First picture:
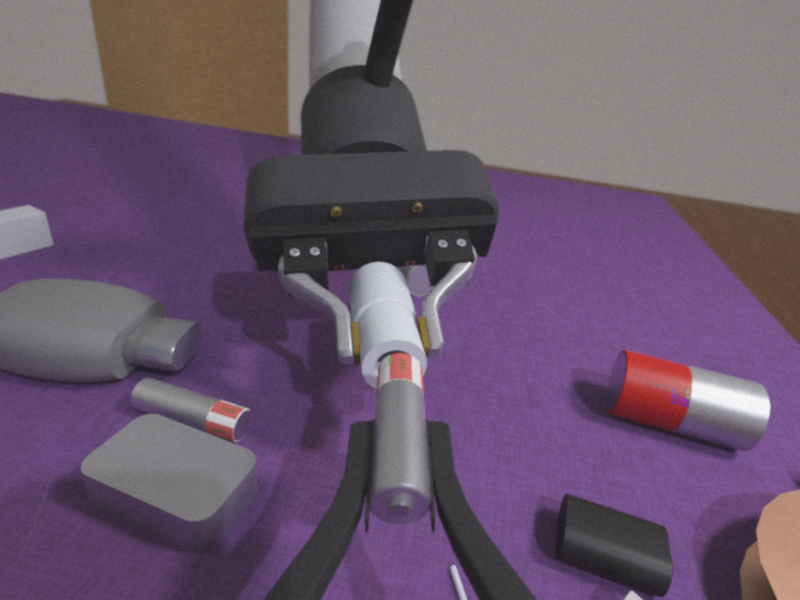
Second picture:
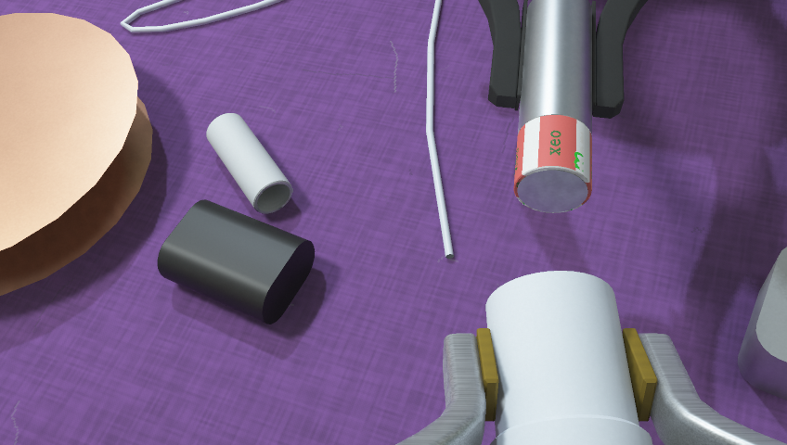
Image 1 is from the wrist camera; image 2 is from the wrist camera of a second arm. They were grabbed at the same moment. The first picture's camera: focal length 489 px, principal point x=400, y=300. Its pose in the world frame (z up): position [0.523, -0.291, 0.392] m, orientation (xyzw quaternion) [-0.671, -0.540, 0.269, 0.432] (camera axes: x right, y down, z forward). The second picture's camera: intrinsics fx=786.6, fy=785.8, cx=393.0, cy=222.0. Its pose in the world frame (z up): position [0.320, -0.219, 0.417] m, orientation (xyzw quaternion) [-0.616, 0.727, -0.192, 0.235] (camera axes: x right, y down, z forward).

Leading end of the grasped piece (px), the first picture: x=399, y=371
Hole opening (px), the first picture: x=394, y=366
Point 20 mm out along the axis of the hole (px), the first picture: x=402, y=404
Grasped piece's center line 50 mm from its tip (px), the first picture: x=399, y=506
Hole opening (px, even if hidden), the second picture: x=549, y=304
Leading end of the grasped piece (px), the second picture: x=552, y=191
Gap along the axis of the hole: 17 mm
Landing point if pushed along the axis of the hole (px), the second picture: x=563, y=270
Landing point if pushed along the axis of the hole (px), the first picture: x=392, y=340

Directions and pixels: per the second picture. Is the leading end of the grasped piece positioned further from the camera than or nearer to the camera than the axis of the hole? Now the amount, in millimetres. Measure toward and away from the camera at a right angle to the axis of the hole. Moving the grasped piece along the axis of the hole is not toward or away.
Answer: Nearer, 11 mm

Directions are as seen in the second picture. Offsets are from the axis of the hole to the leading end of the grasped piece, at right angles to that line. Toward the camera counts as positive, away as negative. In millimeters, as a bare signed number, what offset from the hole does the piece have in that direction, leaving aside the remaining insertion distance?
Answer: 11

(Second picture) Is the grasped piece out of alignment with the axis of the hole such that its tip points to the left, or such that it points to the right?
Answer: Left

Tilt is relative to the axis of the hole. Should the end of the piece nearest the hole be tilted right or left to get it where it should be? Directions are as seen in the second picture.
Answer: right
